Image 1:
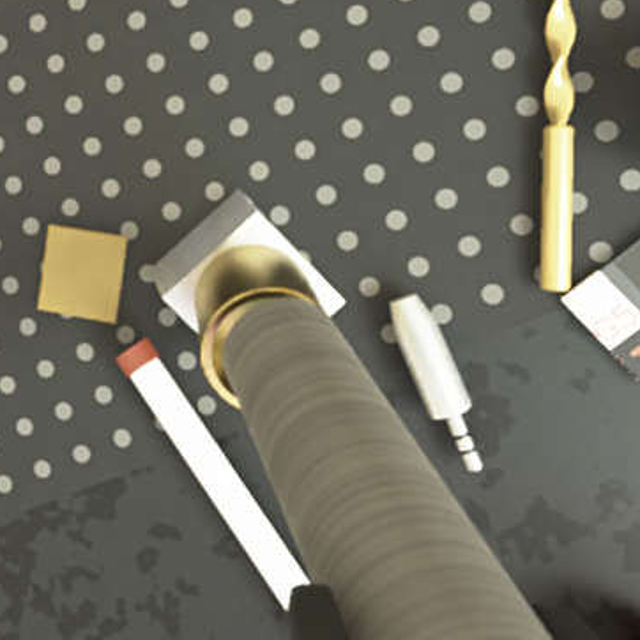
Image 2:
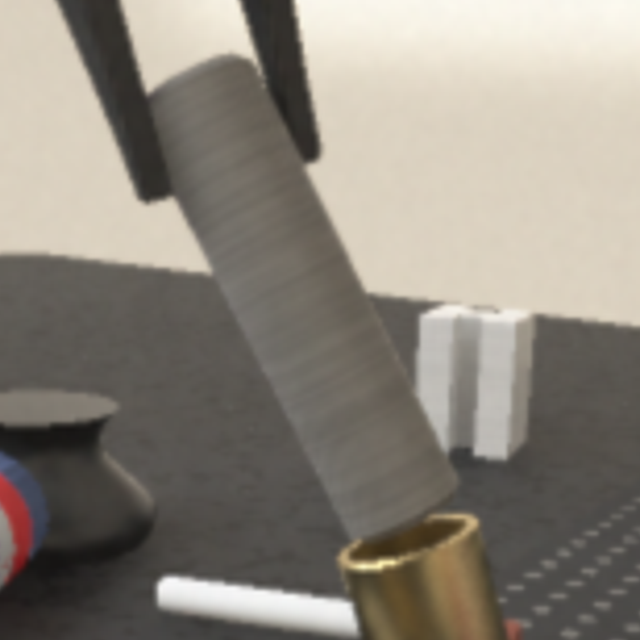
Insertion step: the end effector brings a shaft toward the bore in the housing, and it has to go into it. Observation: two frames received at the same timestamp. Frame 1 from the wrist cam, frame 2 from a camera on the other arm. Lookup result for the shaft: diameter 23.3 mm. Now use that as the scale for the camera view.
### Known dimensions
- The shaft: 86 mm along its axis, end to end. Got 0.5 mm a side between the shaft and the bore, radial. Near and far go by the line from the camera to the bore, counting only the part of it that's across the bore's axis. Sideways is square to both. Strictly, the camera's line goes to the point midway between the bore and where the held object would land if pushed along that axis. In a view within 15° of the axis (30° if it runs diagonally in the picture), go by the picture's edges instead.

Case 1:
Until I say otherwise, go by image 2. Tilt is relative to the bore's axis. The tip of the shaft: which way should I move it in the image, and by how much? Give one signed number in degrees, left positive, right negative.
11°
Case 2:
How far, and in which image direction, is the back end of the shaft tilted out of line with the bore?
11° to the left
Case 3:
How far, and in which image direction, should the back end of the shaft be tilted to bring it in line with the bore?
11° to the right
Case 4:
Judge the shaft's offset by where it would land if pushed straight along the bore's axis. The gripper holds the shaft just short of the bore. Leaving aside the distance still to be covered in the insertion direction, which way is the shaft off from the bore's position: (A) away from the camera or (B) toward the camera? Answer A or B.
B
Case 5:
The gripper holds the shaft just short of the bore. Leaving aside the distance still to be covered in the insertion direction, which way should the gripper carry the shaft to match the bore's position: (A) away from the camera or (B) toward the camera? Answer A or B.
A
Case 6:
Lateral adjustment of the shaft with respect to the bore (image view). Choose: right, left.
Left
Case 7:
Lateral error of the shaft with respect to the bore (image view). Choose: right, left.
Right
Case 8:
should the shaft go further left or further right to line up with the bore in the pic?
further left
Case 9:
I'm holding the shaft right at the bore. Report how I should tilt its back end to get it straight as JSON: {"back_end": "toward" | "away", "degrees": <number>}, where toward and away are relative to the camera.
{"back_end": "toward", "degrees": 2}
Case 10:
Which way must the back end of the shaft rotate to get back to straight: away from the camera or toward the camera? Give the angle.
Toward the camera, 2°
